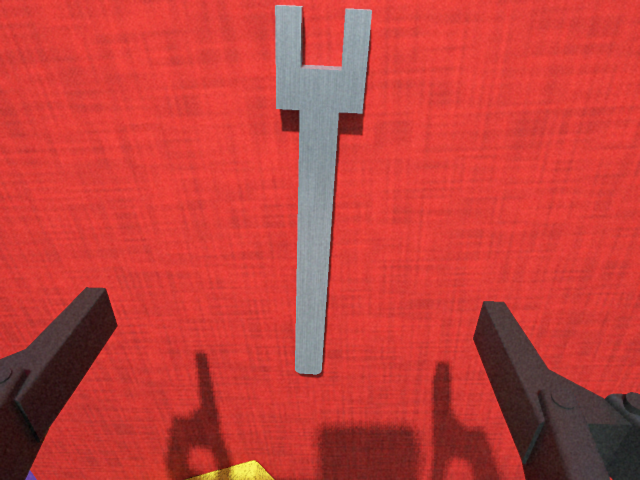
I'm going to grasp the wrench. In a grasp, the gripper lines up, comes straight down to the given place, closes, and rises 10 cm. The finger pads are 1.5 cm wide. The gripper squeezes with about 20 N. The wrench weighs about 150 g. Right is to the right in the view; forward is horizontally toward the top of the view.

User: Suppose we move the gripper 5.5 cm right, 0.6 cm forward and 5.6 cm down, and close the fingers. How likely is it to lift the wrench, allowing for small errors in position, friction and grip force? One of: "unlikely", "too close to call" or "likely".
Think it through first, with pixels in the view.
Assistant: Open fingertips: (308, 207) and (580, 215)
Their height above the table: 0.4 cm
Way in: a finger hits the wrench at (307, 195).
Answer: unlikely

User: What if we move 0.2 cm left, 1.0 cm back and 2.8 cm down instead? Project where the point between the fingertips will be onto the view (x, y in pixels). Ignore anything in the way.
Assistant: (295, 284)

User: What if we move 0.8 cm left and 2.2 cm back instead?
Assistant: (270, 367)
